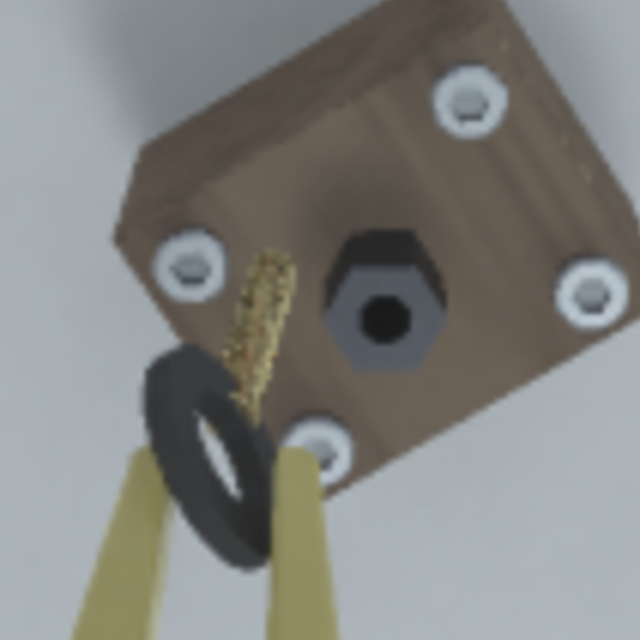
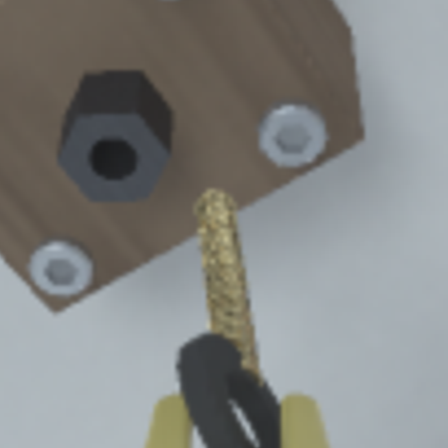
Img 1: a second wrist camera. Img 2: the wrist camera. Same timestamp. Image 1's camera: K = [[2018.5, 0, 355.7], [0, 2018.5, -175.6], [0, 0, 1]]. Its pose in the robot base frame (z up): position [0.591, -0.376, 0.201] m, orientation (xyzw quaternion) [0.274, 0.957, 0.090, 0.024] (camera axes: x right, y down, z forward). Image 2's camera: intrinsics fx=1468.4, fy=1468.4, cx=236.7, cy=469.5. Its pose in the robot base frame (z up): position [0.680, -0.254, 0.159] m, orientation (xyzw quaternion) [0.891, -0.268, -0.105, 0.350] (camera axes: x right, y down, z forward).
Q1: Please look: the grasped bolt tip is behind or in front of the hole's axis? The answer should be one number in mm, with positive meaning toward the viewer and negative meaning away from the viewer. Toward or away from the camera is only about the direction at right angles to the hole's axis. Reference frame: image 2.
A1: -4

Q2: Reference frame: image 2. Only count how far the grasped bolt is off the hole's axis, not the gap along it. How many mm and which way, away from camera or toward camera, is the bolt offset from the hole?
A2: 4 mm away from the camera.

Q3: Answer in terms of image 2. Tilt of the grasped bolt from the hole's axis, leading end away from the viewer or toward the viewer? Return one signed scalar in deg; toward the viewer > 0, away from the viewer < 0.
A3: -1

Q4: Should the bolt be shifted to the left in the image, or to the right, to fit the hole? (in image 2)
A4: It should be shifted to the left.

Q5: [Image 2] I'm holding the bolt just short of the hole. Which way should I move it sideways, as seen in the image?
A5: Left.

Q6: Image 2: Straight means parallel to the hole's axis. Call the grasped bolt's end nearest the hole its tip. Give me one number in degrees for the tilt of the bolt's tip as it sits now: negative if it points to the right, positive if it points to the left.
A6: +5°
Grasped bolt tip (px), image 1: (274, 270)
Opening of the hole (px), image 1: (385, 319)
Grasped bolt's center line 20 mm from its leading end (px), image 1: (243, 373)
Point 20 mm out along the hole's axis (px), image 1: (389, 428)
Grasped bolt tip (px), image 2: (215, 206)
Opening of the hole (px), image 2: (113, 159)
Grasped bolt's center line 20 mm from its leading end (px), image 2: (231, 328)
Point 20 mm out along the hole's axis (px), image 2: (99, 279)
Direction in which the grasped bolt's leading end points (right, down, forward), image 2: [-0.09, -0.68, 0.73]
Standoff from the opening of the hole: 1 mm
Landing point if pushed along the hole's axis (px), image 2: (215, 201)
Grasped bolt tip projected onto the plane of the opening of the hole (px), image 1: (274, 266)

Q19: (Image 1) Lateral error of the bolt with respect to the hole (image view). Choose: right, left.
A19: Left

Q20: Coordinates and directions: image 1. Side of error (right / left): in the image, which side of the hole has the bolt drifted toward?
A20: Left

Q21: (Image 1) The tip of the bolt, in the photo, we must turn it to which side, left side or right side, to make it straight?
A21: left

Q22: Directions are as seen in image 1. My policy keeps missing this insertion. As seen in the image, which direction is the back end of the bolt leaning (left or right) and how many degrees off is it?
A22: Left, 5 degrees
